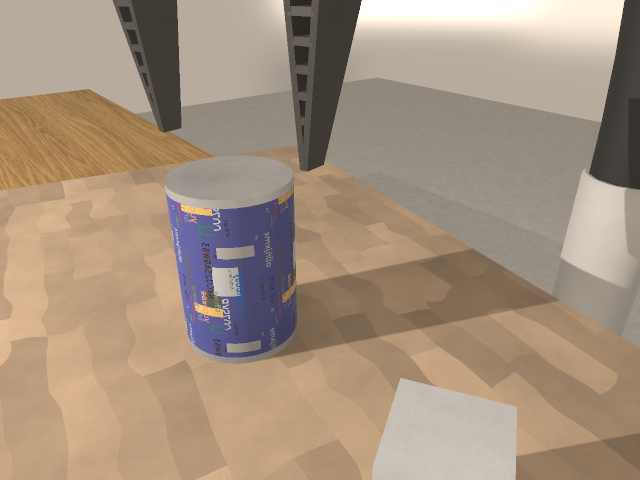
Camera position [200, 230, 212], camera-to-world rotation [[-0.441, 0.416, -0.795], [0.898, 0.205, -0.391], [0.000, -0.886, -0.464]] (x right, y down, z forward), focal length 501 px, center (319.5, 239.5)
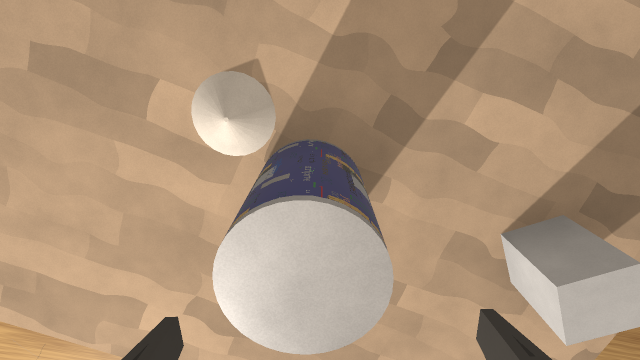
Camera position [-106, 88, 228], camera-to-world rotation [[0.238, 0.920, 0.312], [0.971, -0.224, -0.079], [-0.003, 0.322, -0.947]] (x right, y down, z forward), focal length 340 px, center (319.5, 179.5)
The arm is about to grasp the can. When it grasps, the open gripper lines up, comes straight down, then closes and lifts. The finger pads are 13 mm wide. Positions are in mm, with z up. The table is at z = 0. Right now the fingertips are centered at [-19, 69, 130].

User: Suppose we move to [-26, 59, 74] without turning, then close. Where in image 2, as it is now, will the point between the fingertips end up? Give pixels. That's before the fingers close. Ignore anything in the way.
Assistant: [303, 239]

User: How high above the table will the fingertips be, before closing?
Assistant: 74 mm

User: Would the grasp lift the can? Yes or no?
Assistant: Yes

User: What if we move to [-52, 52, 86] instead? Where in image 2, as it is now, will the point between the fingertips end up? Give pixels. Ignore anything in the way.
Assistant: [272, 206]

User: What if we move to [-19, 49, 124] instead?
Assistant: [275, 326]
